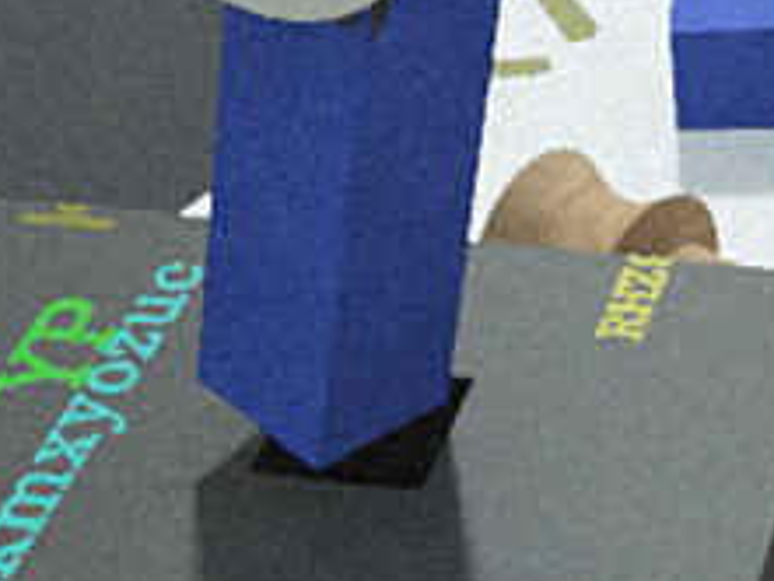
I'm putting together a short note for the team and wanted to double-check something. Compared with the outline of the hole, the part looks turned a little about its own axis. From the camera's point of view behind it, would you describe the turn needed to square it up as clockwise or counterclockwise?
Counterclockwise
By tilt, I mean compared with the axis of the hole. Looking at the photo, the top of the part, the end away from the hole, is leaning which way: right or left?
right
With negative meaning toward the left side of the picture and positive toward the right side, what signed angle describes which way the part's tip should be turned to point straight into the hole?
+12°
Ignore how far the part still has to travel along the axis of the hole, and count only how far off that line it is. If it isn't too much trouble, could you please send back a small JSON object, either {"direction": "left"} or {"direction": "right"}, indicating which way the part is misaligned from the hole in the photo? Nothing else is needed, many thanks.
{"direction": "left"}
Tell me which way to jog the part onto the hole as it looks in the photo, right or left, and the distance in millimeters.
Right, 3 millimeters
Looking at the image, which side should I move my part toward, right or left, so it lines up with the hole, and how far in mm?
Right, 3 mm
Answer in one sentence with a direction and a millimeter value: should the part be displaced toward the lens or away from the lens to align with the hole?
It should be displaced 1 mm toward the lens.
